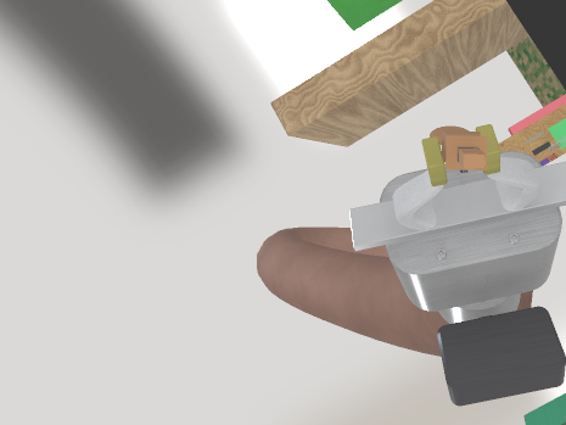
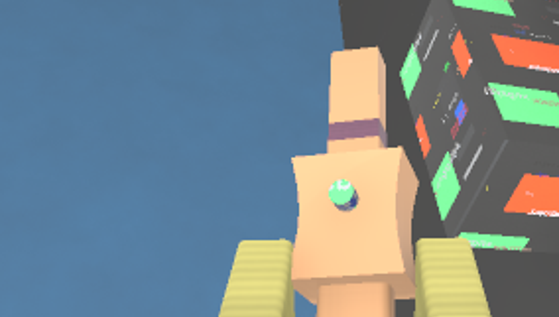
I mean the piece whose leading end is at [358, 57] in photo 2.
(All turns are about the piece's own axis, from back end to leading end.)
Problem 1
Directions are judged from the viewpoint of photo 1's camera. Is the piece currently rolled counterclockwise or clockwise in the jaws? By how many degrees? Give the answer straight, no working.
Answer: 14 degrees clockwise
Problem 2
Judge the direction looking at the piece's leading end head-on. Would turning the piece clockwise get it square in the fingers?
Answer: no
